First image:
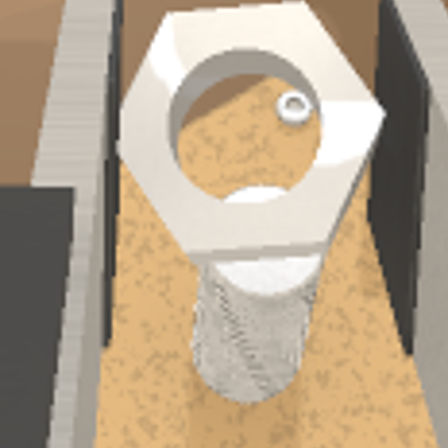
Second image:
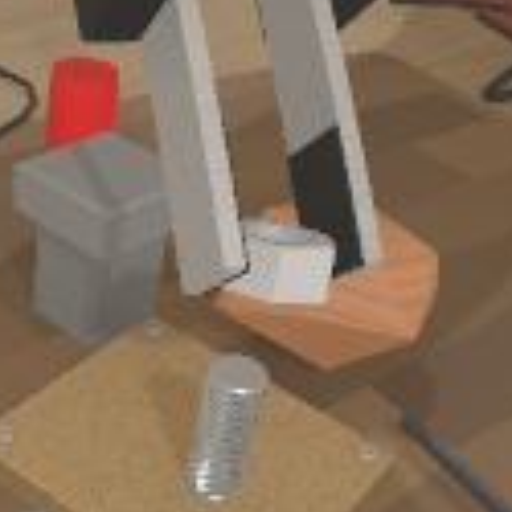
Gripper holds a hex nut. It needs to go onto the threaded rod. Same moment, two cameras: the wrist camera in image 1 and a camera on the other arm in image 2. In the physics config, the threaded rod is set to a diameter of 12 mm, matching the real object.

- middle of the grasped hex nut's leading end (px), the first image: (251, 145)
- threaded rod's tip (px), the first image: (264, 239)
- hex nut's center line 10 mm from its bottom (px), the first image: (245, 125)
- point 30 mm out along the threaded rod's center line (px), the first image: (289, 87)
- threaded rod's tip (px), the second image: (238, 372)
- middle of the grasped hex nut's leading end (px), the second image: (270, 287)
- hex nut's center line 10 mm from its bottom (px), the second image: (279, 233)
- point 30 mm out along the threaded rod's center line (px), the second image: (269, 239)
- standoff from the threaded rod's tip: 19.6 mm
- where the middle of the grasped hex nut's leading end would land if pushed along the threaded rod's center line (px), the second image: (250, 370)
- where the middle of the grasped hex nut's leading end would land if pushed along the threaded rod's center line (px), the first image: (238, 239)

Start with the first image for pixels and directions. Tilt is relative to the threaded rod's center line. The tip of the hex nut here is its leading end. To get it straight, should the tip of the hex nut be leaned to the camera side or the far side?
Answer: Lean it 18° to the camera side.

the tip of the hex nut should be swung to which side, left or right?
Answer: left

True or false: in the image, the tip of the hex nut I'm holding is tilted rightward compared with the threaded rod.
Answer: True

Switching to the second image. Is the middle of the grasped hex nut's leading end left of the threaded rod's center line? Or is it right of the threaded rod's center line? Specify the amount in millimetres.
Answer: 2.0 mm right

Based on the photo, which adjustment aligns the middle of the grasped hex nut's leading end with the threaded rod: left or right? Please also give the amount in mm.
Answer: 2.0 mm left

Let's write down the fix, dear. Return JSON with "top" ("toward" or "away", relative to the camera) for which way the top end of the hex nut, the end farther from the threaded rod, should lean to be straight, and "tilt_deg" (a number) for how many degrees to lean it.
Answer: {"top": "toward", "tilt_deg": 18}
